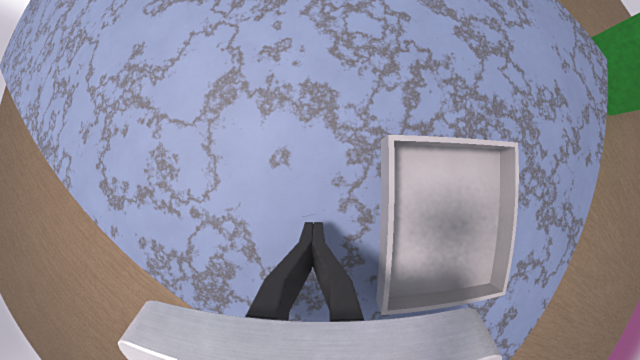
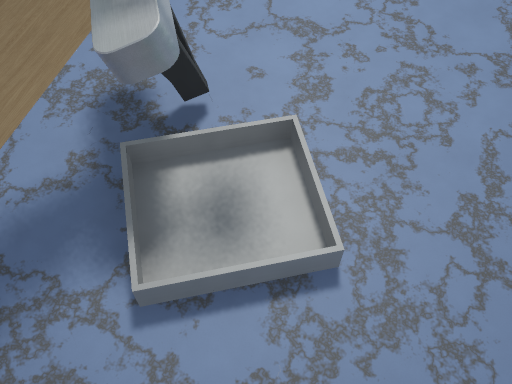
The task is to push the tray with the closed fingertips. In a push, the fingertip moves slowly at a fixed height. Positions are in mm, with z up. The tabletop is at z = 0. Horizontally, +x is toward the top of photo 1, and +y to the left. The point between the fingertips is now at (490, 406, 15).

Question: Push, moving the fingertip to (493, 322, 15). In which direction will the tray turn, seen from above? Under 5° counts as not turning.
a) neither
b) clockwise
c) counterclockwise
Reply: a

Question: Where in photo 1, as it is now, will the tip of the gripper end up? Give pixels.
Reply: (424, 229)

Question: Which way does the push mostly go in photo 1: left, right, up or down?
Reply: right

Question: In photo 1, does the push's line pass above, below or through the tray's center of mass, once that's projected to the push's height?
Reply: Through it

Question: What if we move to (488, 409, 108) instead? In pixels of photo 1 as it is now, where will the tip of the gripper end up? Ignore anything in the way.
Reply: (295, 298)

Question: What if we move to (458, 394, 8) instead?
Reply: (330, 272)
